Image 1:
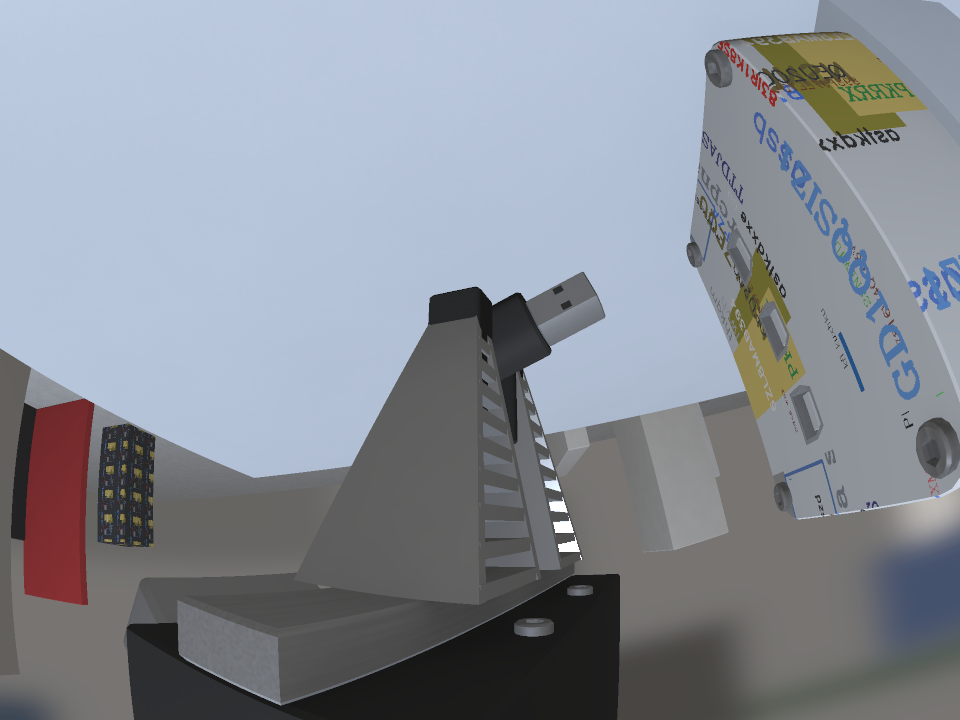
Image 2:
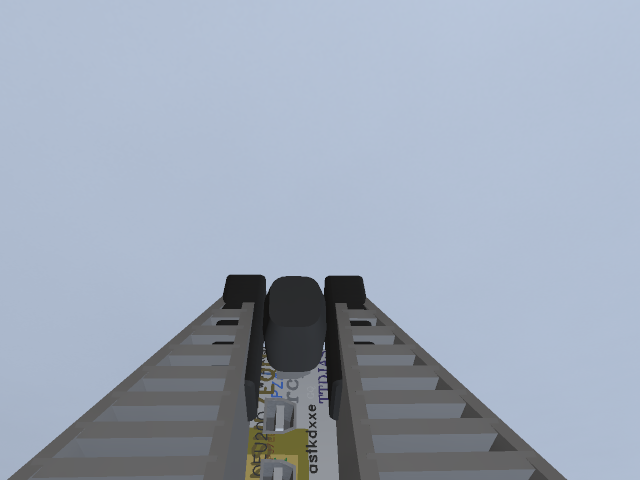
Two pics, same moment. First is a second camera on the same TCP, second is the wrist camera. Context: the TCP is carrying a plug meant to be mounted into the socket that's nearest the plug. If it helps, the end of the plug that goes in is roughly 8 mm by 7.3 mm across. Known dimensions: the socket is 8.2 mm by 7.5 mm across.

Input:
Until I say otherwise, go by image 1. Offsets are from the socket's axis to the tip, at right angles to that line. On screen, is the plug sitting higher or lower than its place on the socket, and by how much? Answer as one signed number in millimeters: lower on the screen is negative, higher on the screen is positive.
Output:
+0.7 mm

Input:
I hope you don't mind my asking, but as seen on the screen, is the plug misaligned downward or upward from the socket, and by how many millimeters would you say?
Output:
Upward, 0.7 mm

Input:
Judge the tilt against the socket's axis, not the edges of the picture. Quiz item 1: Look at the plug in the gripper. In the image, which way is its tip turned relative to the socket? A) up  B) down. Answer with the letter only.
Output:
A

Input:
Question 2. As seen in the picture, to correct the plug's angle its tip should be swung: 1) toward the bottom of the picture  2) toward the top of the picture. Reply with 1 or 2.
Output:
1

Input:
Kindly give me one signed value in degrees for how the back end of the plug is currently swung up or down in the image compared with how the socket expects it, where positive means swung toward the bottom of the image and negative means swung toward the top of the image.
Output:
+12°

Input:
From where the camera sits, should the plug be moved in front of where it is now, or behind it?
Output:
behind
